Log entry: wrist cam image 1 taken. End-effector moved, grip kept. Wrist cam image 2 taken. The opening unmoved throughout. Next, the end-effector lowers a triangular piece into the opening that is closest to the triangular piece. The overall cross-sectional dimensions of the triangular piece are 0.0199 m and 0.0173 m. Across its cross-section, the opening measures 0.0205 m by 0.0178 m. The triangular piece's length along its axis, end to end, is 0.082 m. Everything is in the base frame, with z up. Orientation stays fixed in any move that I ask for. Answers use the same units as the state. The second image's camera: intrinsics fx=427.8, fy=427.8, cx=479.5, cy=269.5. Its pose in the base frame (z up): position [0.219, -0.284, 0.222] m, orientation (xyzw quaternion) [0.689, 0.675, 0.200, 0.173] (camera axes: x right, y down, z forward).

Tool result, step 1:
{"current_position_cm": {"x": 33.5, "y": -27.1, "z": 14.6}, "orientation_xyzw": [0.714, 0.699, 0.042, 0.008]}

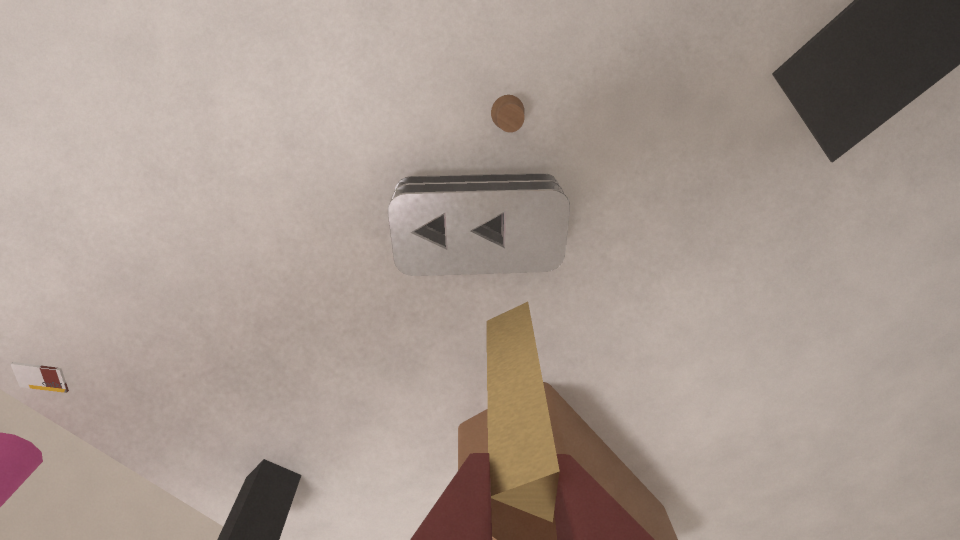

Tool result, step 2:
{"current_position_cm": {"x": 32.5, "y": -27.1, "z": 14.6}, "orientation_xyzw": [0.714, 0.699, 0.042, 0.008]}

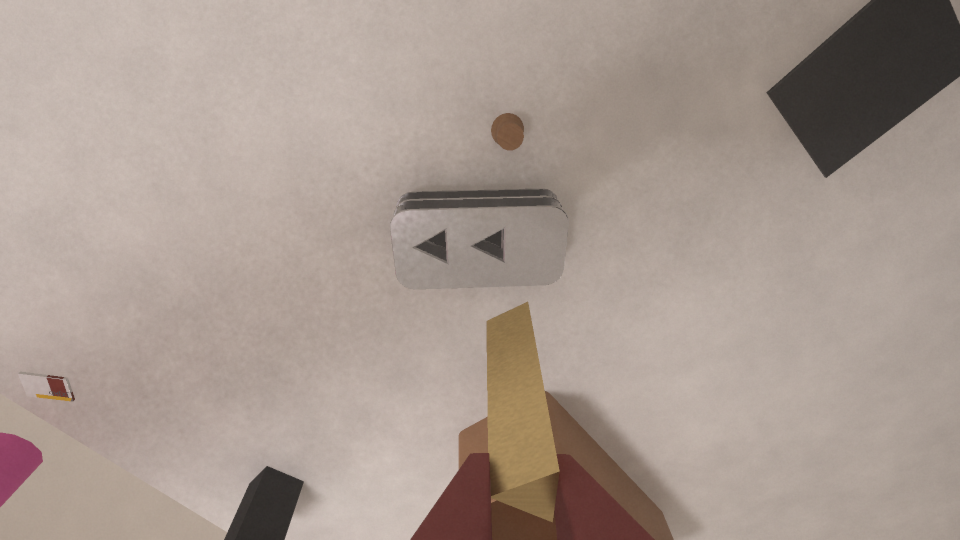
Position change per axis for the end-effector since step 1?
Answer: {"x": -1.0, "y": 0.0, "z": 0.0}
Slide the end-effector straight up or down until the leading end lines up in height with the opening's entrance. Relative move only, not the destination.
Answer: {"x": 0.0, "y": 0.0, "z": -7.4}
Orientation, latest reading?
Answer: [0.714, 0.699, 0.042, 0.008]
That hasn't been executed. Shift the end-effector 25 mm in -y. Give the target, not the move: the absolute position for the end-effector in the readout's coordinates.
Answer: {"x": 32.5, "y": -29.6, "z": 14.6}
